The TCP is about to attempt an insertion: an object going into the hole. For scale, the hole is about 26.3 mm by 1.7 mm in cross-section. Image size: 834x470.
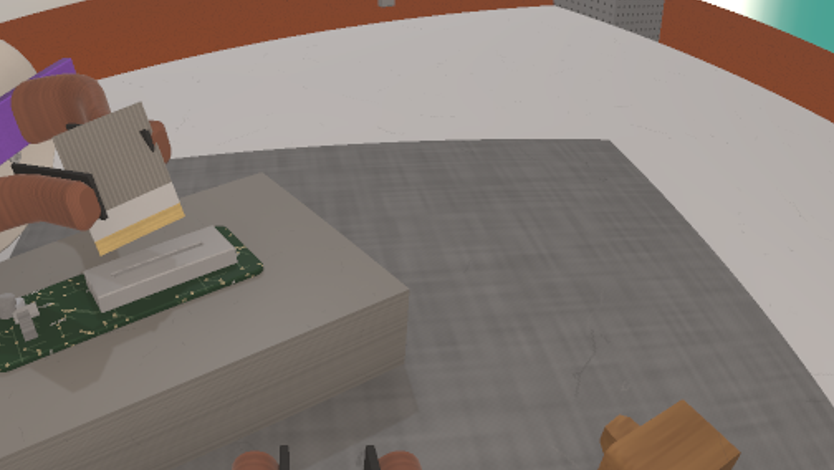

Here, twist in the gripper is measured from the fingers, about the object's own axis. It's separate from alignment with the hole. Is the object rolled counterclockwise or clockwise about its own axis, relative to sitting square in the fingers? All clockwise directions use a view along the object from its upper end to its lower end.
clockwise
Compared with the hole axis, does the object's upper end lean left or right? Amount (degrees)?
left, 10°
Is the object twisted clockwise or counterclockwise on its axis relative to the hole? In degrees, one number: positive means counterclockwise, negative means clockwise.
+5
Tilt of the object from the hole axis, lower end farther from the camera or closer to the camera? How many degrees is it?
closer, 19°
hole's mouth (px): [158, 258]
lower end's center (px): [143, 235]
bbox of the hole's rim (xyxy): [112, 241, 203, 276]
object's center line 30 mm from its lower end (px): [100, 128]
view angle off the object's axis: 79°
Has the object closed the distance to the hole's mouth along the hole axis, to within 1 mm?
no
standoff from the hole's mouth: 9.4 mm
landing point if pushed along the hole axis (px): [149, 265]
